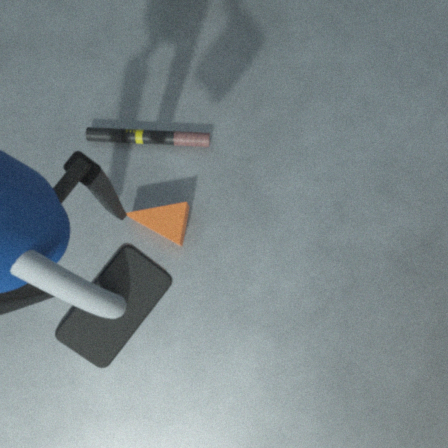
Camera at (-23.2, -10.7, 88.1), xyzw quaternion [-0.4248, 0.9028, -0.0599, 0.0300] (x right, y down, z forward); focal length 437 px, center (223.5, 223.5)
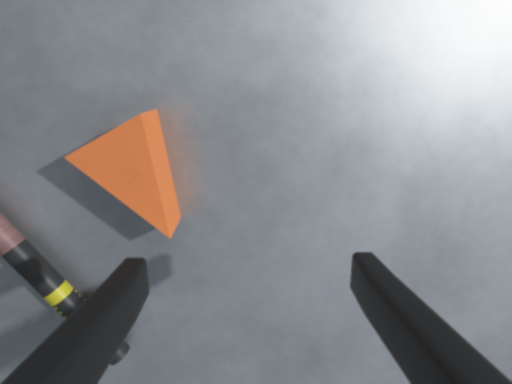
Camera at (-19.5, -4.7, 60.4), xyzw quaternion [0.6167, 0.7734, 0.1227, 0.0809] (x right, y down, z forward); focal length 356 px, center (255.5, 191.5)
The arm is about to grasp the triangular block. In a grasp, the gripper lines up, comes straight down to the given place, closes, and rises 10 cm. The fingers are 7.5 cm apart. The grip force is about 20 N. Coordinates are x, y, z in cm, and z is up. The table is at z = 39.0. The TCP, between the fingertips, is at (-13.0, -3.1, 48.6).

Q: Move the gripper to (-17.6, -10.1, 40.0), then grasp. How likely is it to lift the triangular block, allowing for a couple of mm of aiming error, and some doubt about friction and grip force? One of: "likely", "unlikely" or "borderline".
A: borderline

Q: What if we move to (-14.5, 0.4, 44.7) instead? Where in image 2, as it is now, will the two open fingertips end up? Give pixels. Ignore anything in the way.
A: (248, 219) and (406, 215)

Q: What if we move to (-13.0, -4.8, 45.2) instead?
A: (130, 231) and (294, 227)

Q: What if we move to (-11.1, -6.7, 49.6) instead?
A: (28, 320) and (244, 314)

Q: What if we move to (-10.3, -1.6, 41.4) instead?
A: (200, 257) and (327, 254)

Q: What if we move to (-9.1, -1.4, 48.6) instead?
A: (176, 369) and (362, 363)

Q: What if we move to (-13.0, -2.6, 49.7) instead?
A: (154, 295) and (372, 289)

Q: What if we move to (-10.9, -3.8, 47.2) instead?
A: (134, 299) and (312, 294)

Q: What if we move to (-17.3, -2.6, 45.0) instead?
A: (197, 148) and (369, 145)
